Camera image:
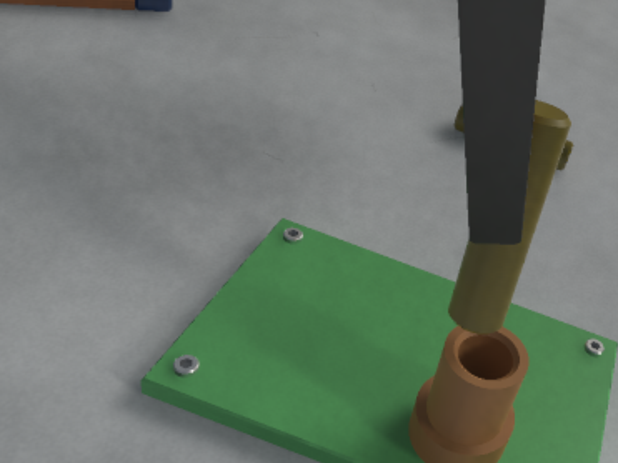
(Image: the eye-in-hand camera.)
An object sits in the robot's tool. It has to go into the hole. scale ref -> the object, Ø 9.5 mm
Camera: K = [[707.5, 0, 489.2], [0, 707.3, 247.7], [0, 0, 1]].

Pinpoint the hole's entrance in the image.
(487, 353)

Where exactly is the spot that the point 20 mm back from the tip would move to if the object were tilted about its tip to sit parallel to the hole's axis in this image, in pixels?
(505, 228)

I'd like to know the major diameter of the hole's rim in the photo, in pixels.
57

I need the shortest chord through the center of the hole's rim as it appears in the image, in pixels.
42

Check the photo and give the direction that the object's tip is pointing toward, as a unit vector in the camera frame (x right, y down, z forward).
[-0.27, 0.85, 0.45]

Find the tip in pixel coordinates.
(474, 319)

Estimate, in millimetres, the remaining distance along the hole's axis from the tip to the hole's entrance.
5.6 mm

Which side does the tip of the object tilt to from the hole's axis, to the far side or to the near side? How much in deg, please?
12.5° to the near side

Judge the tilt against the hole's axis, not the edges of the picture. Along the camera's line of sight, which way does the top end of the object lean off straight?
Away from the camera

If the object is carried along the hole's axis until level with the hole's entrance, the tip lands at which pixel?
(467, 341)

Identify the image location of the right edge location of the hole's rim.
(514, 363)

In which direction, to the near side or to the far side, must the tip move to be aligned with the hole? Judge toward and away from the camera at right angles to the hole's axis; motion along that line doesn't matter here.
near side

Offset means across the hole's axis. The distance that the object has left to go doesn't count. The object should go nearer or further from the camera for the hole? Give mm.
Nearer, 1.1 mm.

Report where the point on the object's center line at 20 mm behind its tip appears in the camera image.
(508, 213)
